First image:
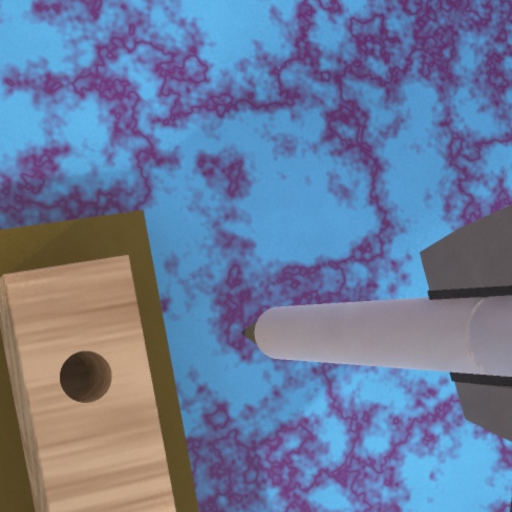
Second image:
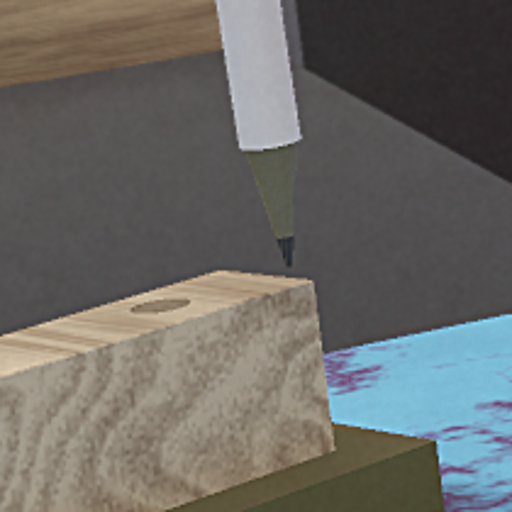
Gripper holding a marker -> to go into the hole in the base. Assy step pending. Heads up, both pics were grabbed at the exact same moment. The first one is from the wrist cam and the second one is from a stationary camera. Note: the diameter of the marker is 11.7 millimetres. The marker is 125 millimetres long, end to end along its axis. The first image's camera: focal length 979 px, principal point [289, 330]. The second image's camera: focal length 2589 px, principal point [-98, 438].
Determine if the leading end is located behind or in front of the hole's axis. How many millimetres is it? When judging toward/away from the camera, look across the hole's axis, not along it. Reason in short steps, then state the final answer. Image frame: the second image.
Leading end at [289, 266], hole at [160, 305]
Gap along the axis ≈ 10.1 mm
Pushed straight in, it lands at [296, 317]
Its miss has a component of 30.1 px toward the viewer
Scale that way ≈ 1.07 px/mm
Offset = 30.1 / 1.07 = 28.1 mm
Final answer: In front, 28.1 mm

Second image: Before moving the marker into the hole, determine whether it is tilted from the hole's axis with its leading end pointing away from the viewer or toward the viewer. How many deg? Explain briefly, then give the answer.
If it were straight, the marker would be seen about 78° from end-on
It's seen about 77° from end-on
Its rear end leans 78 - 77 = 1° toward the viewer, so its leading end points away from the viewer
Final answer: Away, 1°

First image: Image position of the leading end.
[243, 332]

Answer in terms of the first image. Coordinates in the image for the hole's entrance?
[86, 376]

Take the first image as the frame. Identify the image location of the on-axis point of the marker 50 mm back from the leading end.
[324, 333]

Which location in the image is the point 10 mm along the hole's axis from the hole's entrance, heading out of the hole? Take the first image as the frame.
[93, 377]

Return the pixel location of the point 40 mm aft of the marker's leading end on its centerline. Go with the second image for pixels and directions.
[257, 62]

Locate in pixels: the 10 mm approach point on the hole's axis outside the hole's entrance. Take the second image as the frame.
[153, 258]

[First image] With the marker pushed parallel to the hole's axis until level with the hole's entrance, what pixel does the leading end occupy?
[231, 333]
